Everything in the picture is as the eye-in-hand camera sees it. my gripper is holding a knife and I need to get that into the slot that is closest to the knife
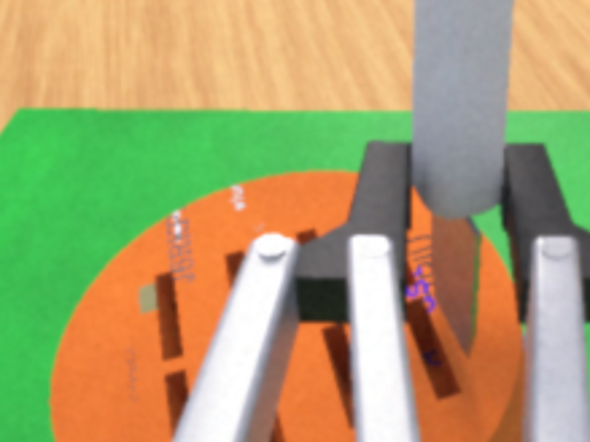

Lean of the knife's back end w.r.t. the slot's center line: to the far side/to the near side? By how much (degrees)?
far side, 8°

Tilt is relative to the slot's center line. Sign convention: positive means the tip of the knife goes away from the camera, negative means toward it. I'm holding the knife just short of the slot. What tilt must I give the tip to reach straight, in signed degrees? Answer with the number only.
8

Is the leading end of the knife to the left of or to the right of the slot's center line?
right

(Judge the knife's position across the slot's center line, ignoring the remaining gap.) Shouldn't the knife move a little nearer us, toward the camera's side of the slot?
Yes

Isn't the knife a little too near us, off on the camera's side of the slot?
No

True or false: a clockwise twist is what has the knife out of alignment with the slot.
False

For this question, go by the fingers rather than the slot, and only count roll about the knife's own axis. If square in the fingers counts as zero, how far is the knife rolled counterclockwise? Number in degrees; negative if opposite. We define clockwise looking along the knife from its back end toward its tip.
+19

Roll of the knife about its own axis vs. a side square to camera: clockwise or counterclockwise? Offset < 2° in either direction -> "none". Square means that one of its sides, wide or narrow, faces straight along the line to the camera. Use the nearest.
counterclockwise

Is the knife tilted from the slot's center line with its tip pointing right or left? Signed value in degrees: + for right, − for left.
-11

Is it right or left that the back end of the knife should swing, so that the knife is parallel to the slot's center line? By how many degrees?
left, 11°

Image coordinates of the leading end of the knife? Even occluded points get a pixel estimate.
[451, 327]

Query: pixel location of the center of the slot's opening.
[429, 346]

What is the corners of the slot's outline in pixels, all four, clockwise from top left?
[400, 303], [422, 296], [461, 392], [437, 401]

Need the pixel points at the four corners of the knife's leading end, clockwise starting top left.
[434, 298], [437, 298], [469, 357], [466, 357]

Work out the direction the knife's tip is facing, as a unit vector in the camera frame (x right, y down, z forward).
[-0.04, 0.88, 0.46]

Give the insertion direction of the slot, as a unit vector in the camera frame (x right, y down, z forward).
[0.11, 0.79, 0.60]

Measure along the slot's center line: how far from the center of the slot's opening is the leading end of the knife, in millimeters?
2.2 mm

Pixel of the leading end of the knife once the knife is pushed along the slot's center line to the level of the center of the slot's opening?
[452, 333]
